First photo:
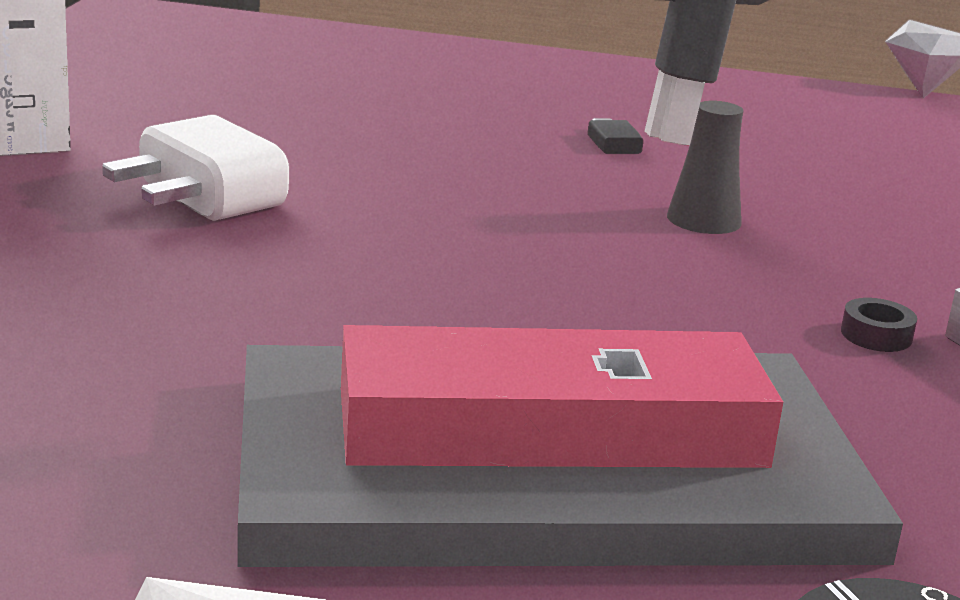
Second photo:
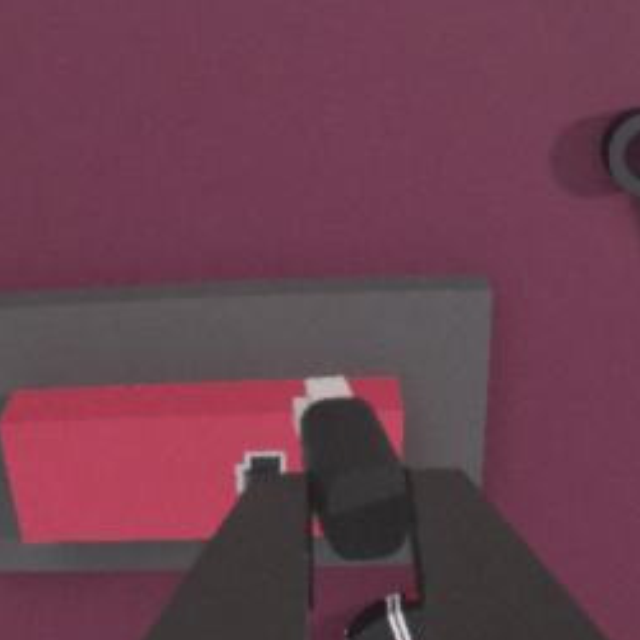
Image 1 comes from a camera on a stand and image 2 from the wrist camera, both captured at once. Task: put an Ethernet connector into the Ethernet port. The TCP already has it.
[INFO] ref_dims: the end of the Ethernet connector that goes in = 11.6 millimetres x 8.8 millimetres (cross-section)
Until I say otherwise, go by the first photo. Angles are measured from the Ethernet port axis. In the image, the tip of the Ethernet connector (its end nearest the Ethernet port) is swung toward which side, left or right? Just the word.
left
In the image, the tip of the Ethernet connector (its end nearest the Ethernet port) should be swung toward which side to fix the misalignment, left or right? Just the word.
right
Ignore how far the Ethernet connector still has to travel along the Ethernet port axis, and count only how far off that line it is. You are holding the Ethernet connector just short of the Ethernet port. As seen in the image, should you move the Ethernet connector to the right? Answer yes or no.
No
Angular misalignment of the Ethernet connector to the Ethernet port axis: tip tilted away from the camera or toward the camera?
toward
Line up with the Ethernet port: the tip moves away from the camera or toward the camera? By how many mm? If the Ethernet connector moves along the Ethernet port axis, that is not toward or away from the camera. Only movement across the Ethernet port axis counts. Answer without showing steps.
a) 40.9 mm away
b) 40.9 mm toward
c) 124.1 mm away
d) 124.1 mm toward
b
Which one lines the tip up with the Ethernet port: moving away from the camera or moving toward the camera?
toward
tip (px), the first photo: (669,138)
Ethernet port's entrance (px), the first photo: (624,363)
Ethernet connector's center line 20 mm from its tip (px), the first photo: (689,53)
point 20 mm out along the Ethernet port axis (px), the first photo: (635,280)
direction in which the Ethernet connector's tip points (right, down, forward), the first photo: [-0.20, 0.94, 0.29]
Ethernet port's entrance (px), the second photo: (266,478)
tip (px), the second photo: (325,408)
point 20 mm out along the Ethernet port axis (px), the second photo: (262,529)
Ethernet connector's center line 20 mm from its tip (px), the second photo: (343,454)
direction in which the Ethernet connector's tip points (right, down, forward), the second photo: [-0.11, -0.42, 0.90]
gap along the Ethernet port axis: 38.8 mm
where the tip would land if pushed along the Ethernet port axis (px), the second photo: (322,320)
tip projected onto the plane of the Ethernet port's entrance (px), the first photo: (648,290)
